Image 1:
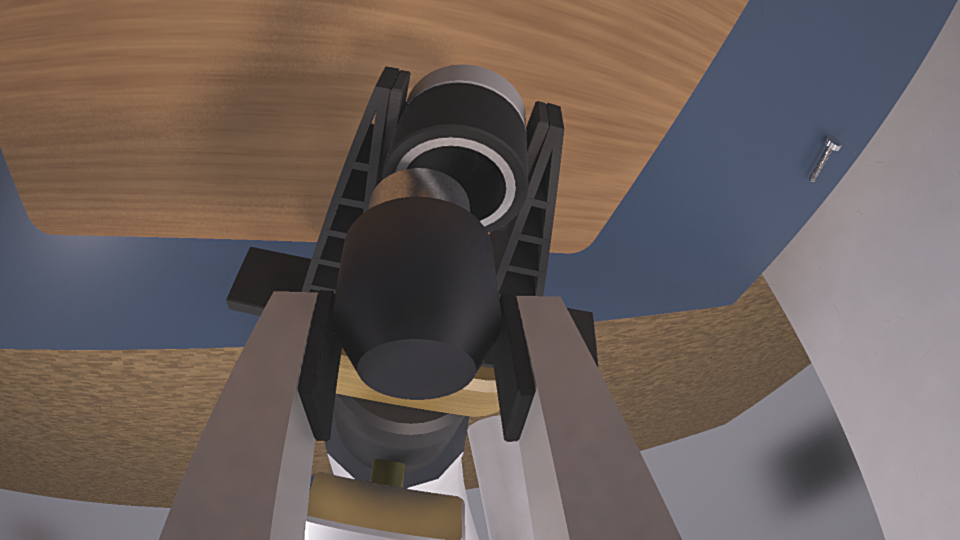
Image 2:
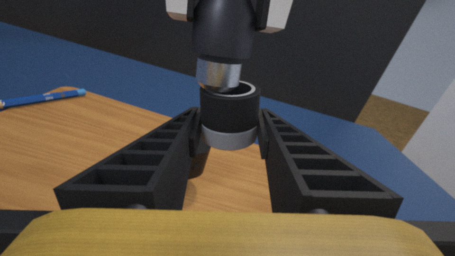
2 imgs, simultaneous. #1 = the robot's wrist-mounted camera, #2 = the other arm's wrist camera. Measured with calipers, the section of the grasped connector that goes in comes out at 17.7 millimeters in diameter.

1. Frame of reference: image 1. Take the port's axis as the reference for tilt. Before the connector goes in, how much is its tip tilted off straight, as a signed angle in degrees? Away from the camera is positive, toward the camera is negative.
+5°
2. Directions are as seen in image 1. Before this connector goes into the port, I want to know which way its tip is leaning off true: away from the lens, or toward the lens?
Away from the lens
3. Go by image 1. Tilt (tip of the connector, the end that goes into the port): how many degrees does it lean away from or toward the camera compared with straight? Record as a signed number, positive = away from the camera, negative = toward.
5°
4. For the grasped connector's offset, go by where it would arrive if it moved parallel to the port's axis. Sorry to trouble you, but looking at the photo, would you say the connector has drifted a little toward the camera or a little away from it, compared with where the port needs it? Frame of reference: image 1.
away
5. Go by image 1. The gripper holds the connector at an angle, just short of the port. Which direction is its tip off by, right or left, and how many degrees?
Left, 7 degrees
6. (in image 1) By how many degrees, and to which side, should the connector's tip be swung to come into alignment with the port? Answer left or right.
7 degrees, right
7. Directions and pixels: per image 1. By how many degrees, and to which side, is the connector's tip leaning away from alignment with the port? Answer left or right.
7 degrees, left
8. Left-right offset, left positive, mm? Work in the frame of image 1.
5.7 mm
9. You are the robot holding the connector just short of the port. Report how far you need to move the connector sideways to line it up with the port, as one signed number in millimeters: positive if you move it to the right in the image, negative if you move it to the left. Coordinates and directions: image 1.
+5.7 mm
